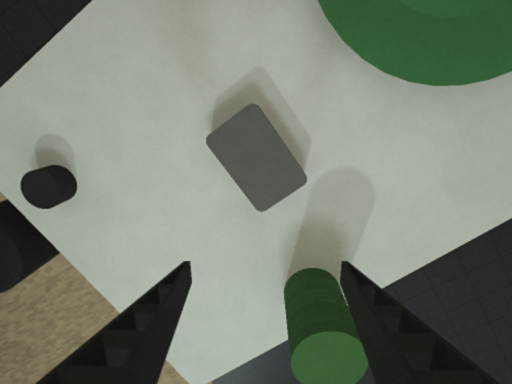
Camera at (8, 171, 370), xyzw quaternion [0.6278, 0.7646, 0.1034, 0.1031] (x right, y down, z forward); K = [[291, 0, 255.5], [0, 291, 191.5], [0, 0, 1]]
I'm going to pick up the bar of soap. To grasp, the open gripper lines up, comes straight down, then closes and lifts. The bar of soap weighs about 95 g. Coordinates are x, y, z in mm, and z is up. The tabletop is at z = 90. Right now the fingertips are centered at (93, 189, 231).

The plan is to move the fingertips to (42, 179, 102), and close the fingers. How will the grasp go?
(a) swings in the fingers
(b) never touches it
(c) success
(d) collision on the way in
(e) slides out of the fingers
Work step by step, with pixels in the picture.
Open fingertips: (221, 145) and (310, 144)
Their height above the table: 12 mm
Way in: a finger hits the bar of soap at (215, 139).
Answer: d
